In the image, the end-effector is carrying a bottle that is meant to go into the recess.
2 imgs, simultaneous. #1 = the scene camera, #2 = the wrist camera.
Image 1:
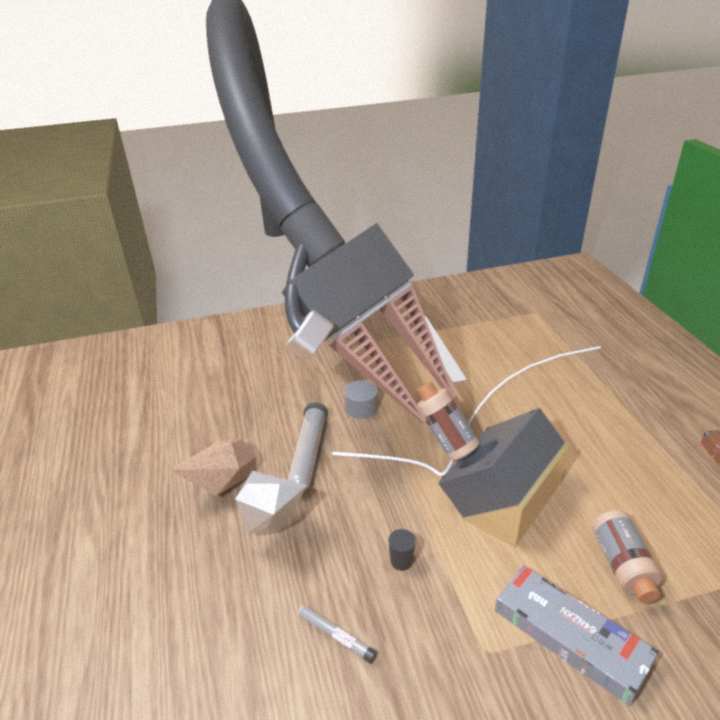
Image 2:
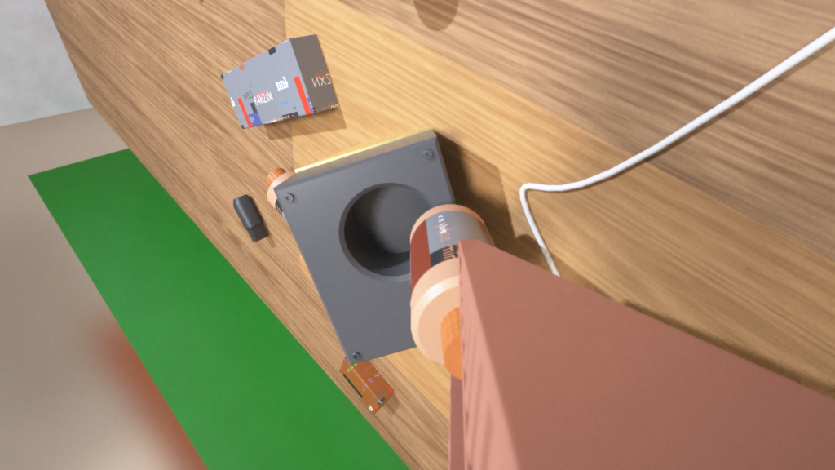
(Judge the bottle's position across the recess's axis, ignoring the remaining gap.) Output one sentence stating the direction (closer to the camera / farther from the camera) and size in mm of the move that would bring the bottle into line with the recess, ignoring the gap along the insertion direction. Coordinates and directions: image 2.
Move it 3.6 mm closer to the camera.
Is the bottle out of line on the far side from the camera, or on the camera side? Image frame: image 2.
On the far side from the camera, 3.6 mm.
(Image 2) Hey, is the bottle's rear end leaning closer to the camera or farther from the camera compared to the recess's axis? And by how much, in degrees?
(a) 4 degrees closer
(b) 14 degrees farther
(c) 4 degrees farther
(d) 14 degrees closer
c
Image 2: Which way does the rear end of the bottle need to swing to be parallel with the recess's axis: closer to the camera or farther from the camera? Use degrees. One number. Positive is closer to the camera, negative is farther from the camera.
4
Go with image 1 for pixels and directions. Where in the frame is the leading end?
(465, 452)
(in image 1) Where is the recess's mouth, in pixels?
(477, 453)
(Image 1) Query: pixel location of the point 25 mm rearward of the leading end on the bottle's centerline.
(451, 430)
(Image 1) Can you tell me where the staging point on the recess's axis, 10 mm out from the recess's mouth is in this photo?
(471, 444)
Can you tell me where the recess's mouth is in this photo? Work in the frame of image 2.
(391, 234)
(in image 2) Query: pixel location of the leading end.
(448, 239)
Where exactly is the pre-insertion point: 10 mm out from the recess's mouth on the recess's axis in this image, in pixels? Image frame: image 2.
(390, 242)
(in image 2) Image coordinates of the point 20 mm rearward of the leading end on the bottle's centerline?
(453, 260)
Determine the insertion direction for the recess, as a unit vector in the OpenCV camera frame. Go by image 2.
[-0.01, -0.32, 0.95]
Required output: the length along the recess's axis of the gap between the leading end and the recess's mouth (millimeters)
1.3
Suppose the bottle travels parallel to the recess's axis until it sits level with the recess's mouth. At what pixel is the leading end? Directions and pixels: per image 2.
(448, 238)
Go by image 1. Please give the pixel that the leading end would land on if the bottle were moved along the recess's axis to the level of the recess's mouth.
(466, 453)
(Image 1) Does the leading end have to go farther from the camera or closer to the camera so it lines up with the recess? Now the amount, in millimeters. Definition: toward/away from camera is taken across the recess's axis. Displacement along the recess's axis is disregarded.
23.3 mm closer
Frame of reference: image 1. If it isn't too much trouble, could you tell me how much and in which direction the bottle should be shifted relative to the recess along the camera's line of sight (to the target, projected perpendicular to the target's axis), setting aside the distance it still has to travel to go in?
23.3 mm toward the camera
